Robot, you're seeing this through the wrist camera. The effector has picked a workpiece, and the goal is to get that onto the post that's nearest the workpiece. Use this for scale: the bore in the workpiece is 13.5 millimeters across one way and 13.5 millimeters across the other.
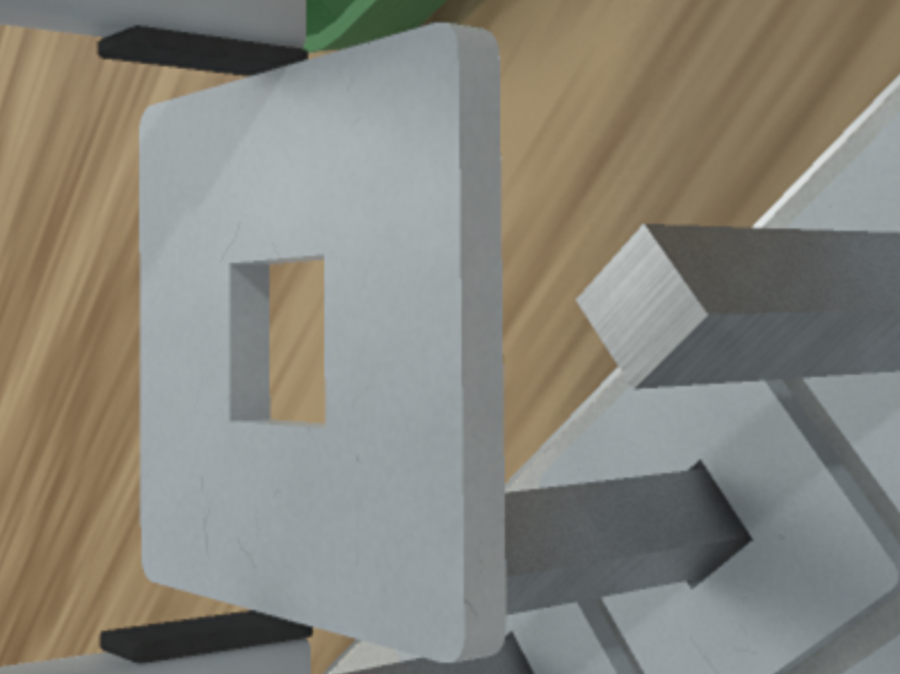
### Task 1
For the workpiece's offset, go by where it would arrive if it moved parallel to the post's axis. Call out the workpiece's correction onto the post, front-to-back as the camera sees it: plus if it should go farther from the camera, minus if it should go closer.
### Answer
-2.7 mm
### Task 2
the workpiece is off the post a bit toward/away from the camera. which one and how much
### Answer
away, 2.7 mm
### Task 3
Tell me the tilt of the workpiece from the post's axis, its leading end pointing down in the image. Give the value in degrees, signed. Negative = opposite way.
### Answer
+1.2
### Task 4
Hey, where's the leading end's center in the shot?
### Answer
[315, 341]
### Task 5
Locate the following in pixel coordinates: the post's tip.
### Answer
[638, 307]
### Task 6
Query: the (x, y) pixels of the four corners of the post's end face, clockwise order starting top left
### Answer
[643, 223], [707, 314], [633, 389], [576, 300]
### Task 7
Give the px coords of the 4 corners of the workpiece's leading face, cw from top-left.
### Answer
[177, 112], [502, 23], [509, 660], [179, 574]
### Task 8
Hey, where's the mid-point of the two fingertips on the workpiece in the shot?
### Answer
[290, 341]
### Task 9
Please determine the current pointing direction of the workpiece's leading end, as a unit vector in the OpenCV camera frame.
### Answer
[0.83, 0.01, 0.56]
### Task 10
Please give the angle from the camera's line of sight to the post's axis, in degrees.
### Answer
40.2°
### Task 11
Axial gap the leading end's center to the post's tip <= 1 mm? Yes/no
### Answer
No
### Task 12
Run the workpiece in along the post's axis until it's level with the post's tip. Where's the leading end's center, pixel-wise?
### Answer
[617, 331]
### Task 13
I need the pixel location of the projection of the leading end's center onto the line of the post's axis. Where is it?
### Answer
[335, 312]
